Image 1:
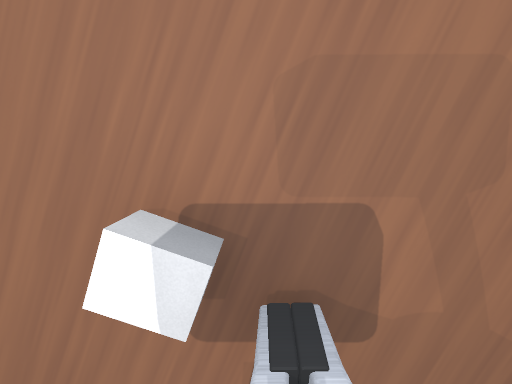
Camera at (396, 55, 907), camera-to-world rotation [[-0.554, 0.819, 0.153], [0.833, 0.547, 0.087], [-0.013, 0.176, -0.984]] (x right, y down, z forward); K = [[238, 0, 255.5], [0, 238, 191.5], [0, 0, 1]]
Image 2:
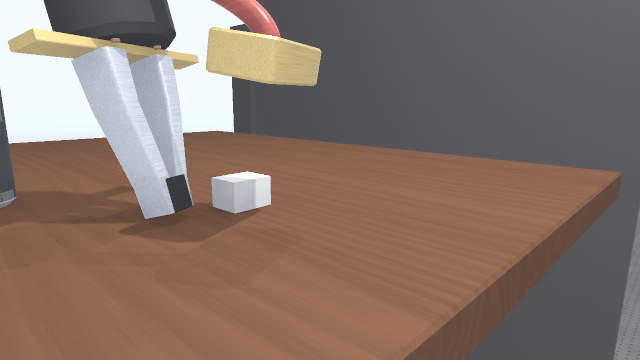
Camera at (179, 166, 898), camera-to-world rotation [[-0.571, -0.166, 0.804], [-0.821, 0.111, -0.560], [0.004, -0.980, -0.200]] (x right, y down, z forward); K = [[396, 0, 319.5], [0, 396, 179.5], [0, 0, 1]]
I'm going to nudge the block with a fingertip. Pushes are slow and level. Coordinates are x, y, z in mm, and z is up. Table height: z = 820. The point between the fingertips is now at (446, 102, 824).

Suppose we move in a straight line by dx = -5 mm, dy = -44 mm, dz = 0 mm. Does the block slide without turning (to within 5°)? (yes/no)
no
